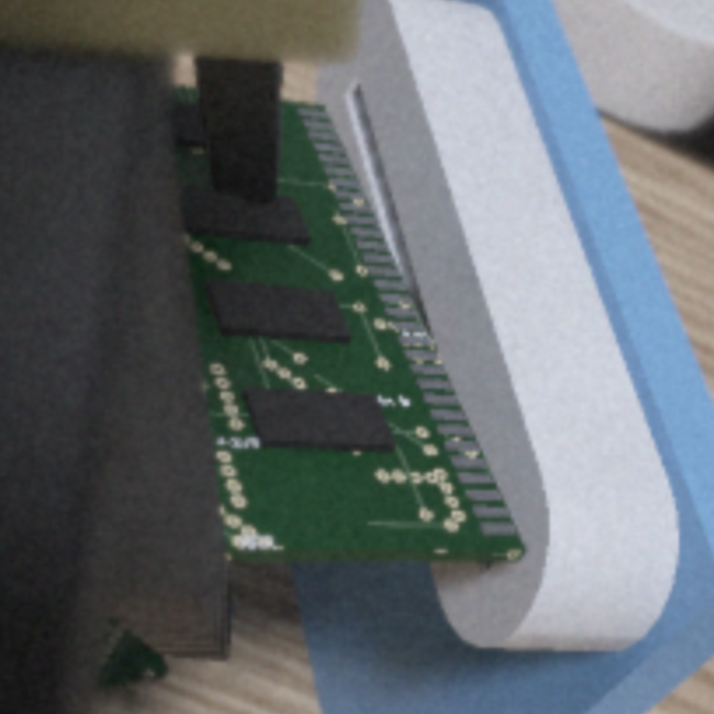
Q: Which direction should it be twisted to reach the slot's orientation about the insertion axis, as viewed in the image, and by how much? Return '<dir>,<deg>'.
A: clockwise,6

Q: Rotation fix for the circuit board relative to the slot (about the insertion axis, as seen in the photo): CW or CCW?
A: CW

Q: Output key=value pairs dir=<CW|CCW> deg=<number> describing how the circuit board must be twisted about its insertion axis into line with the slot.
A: dir=CW deg=6

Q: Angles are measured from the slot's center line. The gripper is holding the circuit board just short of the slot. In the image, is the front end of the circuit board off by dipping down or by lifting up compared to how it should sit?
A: up

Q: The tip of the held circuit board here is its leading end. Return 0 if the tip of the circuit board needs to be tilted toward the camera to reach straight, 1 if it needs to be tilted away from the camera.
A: 0

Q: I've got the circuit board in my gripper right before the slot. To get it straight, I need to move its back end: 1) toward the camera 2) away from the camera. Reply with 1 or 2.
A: 2

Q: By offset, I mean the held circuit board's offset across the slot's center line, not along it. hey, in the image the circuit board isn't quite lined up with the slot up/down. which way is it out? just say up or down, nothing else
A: down

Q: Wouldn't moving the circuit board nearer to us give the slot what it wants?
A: No

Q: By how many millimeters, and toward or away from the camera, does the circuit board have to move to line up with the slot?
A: 5.5 mm away from the camera.

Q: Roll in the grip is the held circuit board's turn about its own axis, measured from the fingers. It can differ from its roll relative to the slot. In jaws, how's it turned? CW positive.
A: -27°

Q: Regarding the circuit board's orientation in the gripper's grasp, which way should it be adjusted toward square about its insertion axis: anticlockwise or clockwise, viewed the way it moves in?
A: Clockwise

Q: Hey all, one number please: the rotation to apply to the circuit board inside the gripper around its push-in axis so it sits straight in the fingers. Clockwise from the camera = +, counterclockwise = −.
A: 27°
